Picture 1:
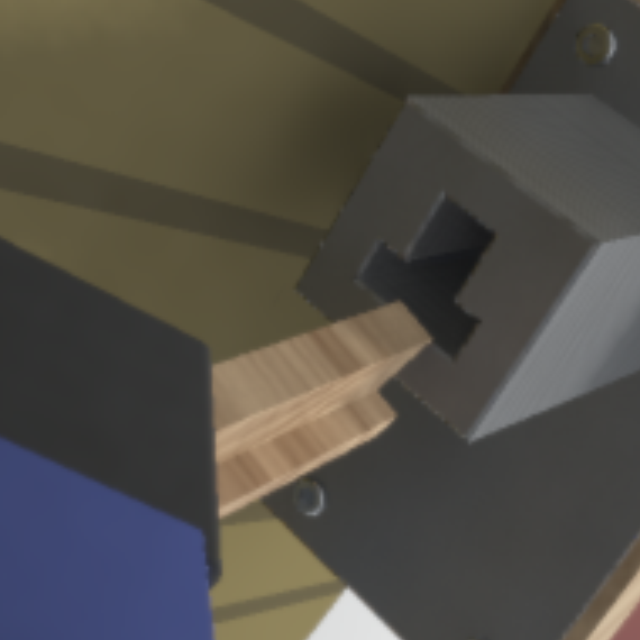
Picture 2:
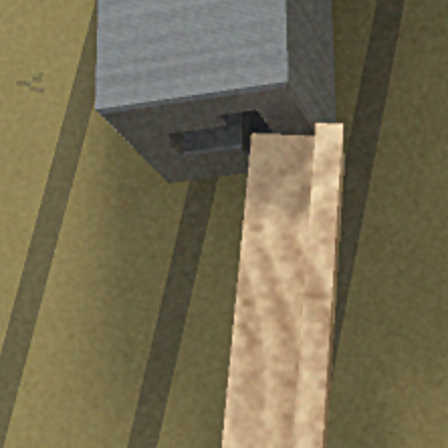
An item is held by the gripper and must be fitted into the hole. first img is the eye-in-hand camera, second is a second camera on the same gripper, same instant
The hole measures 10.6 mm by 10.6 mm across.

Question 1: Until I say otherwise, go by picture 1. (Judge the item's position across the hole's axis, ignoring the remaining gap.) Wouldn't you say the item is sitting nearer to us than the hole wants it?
No
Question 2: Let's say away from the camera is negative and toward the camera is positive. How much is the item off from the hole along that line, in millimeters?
-6.1 mm
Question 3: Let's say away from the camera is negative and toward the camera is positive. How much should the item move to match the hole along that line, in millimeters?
+6.1 mm
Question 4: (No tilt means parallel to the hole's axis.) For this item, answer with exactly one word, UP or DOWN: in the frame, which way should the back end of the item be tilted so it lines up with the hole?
UP
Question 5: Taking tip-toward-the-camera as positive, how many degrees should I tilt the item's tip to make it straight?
7 degrees
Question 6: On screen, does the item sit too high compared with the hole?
No
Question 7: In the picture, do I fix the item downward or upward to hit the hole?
Fix it upward in the picture.
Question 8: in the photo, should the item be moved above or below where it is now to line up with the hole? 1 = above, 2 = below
1
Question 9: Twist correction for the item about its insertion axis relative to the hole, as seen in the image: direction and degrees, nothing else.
counterclockwise 13°
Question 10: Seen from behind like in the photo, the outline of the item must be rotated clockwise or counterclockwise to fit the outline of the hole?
counterclockwise
